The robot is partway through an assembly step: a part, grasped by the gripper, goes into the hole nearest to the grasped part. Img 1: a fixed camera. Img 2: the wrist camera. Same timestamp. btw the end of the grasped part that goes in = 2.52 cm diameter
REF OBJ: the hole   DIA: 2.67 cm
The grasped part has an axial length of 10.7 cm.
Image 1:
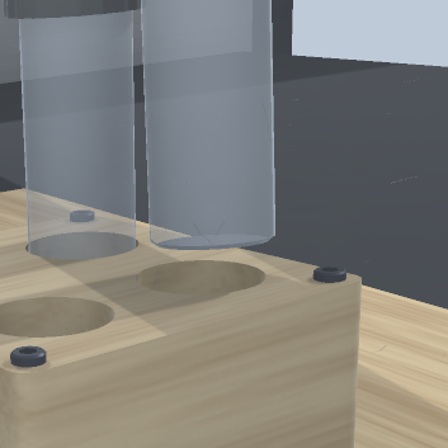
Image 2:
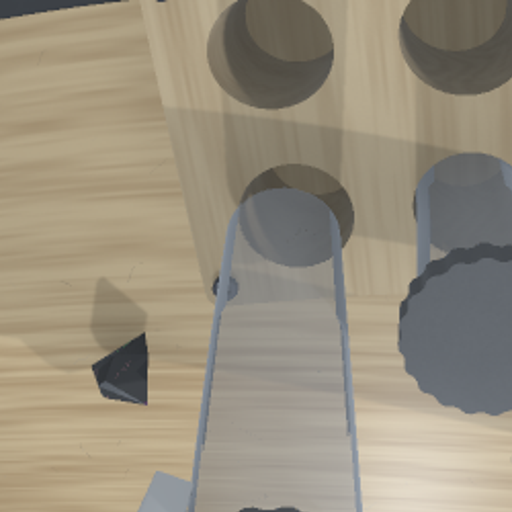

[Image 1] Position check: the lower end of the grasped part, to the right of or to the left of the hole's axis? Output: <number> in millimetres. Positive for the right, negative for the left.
2

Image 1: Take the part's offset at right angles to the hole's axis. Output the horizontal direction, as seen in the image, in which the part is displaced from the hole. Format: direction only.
right

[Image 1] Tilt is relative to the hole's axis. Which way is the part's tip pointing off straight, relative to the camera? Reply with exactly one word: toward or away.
toward

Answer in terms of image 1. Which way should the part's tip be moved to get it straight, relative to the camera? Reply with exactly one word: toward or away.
away

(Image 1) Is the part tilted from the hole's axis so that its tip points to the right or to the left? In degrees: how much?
2 deg right

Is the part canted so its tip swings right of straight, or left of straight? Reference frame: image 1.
Right
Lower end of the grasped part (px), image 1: x=212, y=241
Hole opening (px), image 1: x=199, y=276
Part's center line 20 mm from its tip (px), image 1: x=209, y=144
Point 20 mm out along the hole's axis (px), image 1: x=200, y=182
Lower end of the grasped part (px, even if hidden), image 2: x=283, y=236
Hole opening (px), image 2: x=295, y=217
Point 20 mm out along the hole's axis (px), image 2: x=284, y=253
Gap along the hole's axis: 8 mm
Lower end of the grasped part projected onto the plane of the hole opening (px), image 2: x=287, y=223
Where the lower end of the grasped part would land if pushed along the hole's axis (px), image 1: x=212, y=277

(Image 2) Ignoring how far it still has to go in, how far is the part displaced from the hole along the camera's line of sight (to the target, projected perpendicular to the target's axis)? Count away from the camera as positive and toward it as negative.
+2 mm

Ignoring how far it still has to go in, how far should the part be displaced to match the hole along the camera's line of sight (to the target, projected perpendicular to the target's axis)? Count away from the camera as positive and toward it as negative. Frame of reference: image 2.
-2 mm
